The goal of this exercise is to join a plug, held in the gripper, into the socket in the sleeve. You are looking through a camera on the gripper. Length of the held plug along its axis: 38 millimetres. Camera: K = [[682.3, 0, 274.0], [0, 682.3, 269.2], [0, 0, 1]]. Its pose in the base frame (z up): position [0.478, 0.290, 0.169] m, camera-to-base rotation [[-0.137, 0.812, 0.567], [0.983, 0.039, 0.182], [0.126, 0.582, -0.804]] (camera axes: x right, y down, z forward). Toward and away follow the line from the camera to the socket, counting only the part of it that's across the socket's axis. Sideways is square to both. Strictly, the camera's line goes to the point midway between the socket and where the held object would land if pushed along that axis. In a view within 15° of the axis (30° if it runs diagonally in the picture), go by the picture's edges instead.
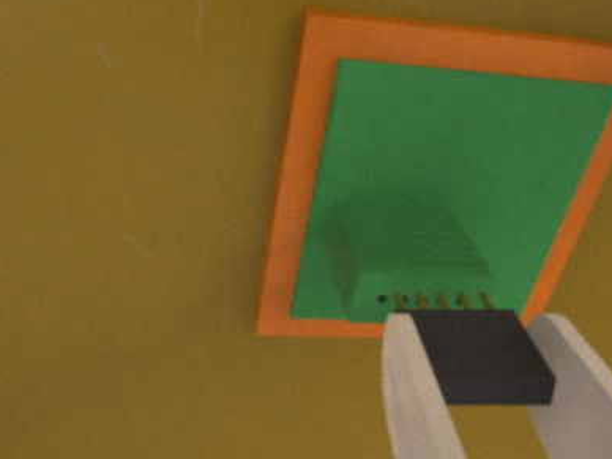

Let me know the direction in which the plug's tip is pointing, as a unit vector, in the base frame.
[0.14, 0.14, -0.98]
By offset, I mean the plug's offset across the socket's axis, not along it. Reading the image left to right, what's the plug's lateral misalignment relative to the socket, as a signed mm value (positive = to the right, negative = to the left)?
+4 mm
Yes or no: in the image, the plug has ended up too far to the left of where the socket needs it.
No
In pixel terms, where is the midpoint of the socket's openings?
[422, 301]
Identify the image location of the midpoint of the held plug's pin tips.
[440, 295]
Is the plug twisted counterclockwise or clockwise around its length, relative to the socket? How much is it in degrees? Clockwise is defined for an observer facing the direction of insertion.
counterclockwise, 7.4°
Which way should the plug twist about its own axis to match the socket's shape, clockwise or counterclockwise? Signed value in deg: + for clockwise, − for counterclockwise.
7.4
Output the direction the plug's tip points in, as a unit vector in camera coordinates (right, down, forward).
[0.00, -0.45, 0.89]
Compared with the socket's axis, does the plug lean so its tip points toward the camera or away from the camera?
away
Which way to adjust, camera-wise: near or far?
Far.
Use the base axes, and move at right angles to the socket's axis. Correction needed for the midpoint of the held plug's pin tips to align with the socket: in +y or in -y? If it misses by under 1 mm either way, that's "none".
-y
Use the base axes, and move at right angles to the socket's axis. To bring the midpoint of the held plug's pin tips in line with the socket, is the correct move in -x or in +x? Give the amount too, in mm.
+x, 5 mm
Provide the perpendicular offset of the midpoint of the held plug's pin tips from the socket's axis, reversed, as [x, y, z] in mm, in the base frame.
[5.1, -1.8, 0.0]
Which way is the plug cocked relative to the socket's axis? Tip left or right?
right
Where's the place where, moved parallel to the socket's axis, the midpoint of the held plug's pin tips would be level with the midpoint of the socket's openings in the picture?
[434, 284]
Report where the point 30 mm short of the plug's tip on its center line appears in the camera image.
[473, 368]
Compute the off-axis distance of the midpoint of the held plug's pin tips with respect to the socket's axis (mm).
5 mm
